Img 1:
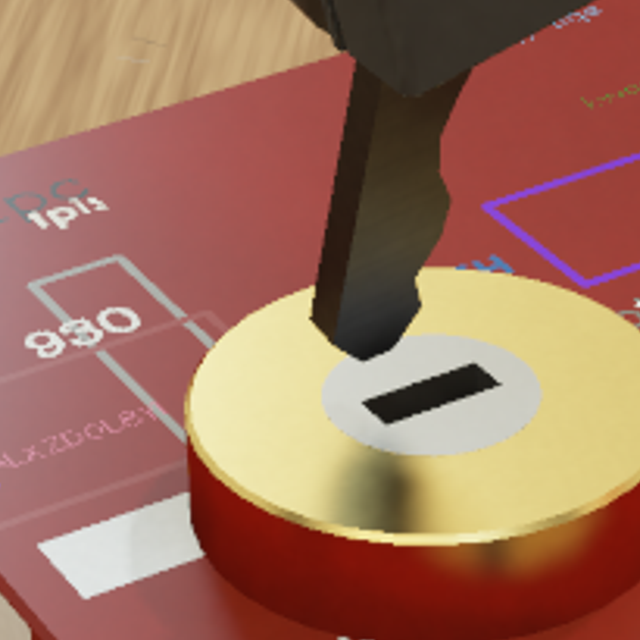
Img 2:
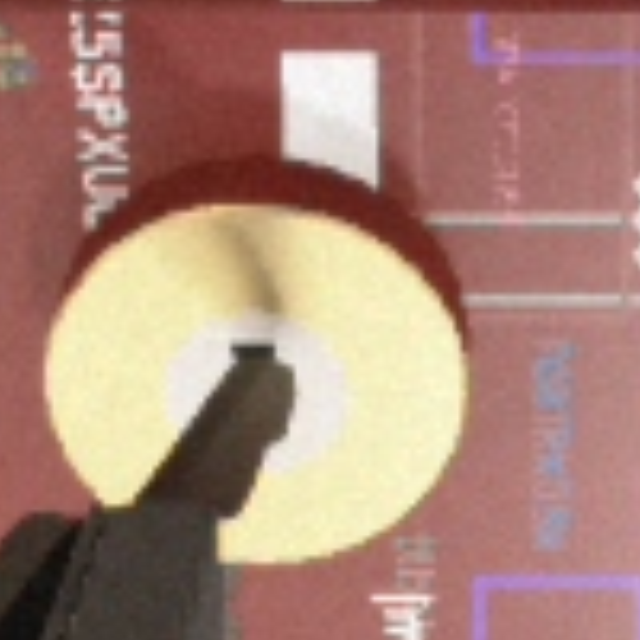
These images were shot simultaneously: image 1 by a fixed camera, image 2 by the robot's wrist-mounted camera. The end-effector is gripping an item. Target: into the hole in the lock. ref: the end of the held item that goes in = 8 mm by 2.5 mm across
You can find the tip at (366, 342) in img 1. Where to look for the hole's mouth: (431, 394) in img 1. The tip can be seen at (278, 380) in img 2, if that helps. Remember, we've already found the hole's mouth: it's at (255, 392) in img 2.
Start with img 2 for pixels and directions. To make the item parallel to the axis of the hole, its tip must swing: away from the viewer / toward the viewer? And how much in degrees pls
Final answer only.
3 deg away

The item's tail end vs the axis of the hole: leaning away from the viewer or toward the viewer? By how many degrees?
3 deg away

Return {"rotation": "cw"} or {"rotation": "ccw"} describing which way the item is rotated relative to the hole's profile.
{"rotation": "ccw"}

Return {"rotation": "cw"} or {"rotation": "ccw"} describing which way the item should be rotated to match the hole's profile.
{"rotation": "cw"}

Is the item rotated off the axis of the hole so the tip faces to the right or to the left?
Right

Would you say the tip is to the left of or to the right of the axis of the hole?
Right

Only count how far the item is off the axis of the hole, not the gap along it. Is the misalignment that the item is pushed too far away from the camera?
No
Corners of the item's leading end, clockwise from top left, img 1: (339, 336), (369, 323), (393, 349), (362, 363)
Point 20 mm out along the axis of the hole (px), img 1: (424, 117)
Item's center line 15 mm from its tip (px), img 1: (399, 173)
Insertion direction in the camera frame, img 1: [0.05, 0.89, 0.45]
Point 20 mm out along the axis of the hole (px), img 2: (233, 549)
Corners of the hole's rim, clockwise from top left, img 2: (231, 342), (275, 342), (279, 441), (236, 441)
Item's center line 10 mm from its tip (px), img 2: (226, 454)
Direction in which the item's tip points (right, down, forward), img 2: [0.30, -0.43, 0.85]
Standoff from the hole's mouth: 4 mm
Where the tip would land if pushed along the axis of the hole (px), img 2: (282, 352)
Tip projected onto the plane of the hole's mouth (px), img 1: (367, 394)

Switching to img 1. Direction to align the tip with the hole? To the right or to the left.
Right

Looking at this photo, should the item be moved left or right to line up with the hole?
It should be moved right.

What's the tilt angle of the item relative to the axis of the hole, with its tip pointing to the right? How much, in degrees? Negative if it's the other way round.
-9

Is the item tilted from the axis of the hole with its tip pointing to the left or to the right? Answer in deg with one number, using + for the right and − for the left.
-9
